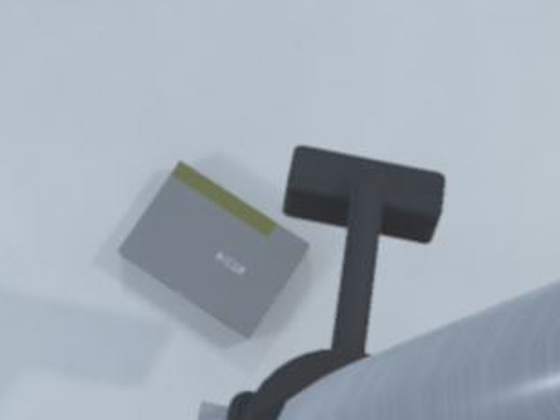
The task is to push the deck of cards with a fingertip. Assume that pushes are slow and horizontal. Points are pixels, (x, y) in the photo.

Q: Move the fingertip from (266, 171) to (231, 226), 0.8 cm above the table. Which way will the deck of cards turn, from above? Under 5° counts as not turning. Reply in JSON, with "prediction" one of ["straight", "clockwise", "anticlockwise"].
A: {"prediction": "straight"}
